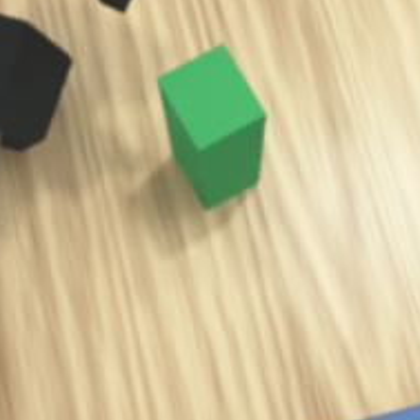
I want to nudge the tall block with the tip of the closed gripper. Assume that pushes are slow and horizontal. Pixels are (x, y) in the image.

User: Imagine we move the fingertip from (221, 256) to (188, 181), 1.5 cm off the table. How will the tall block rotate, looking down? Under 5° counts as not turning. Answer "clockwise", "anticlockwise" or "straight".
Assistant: clockwise
